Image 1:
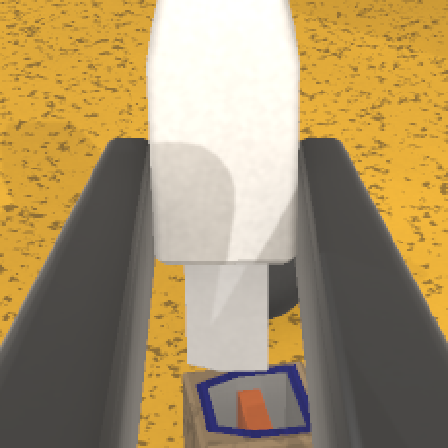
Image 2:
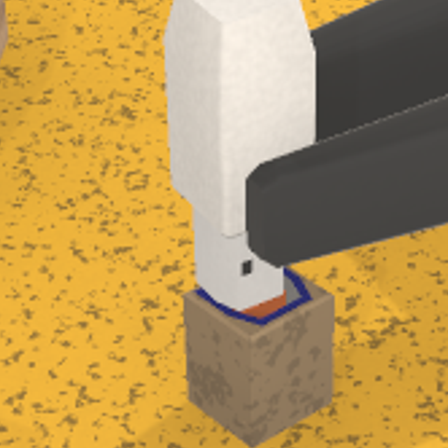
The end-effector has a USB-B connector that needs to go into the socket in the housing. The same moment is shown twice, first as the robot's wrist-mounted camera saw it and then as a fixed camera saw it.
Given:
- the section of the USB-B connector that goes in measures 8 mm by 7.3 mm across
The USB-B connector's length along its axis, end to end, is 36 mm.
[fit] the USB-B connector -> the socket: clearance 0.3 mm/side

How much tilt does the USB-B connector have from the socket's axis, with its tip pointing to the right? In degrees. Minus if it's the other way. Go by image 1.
1
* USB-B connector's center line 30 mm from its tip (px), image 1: (222, 44)
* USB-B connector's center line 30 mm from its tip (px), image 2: (238, 46)
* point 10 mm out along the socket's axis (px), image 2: (257, 219)
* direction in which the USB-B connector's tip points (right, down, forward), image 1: [0.01, 0.88, 0.47]
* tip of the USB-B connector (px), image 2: (244, 287)
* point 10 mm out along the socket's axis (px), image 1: (255, 310)
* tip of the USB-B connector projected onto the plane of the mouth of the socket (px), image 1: (227, 381)
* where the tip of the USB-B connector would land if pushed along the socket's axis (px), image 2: (244, 313)
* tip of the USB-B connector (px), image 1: (227, 348)

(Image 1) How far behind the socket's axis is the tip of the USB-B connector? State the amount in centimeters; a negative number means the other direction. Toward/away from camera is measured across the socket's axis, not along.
0.33

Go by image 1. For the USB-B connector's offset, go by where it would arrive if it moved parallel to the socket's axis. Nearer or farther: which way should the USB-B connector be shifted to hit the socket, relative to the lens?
Nearer

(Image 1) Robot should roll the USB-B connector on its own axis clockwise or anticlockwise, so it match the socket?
anticlockwise

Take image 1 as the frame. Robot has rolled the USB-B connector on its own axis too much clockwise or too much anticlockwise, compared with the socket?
clockwise
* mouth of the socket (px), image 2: (258, 292)
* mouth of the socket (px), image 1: (254, 402)

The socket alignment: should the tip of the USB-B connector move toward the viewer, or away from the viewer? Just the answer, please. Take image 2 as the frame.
away

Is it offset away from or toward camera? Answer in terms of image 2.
Toward
